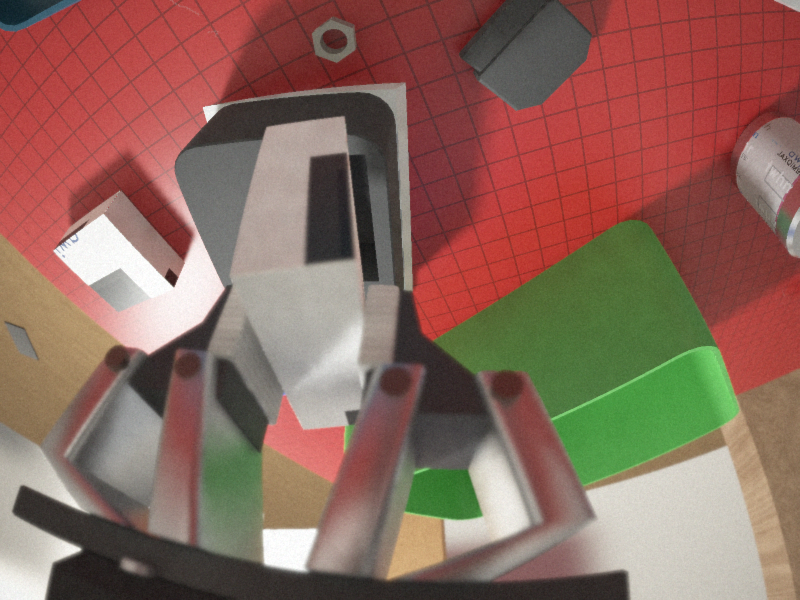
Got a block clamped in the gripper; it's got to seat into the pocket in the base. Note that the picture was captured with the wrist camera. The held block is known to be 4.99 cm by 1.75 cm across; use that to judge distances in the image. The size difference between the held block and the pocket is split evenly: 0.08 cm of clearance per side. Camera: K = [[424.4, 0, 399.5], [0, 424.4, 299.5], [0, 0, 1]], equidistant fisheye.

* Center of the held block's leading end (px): (320, 209)
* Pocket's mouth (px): (343, 225)
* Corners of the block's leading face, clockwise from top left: (266, 126), (344, 116), (362, 273), (303, 280)
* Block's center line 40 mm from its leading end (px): (320, 335)
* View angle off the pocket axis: 40°
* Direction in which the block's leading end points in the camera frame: [-0.13, -0.74, 0.66]
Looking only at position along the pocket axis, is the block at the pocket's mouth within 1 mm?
No
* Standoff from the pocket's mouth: 19.5 mm
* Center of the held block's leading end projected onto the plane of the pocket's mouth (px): (334, 169)
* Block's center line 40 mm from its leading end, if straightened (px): (280, 336)
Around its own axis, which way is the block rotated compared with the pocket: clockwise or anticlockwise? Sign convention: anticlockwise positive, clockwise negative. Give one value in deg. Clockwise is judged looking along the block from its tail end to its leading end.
-1
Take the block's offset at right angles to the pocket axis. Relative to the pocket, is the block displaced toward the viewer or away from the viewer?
Toward the viewer
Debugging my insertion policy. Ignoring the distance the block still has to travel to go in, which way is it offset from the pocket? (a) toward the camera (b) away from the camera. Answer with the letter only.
a
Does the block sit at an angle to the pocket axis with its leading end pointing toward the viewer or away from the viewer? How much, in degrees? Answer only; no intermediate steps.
Away, 4°
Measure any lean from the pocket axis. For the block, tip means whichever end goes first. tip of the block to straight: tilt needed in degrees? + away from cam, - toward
-4°
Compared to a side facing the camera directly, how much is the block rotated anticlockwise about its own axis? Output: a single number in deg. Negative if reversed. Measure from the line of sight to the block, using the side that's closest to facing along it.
9
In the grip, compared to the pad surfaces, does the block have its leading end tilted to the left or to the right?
Left
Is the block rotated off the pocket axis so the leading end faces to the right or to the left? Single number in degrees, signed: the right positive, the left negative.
-11
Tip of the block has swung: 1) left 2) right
1
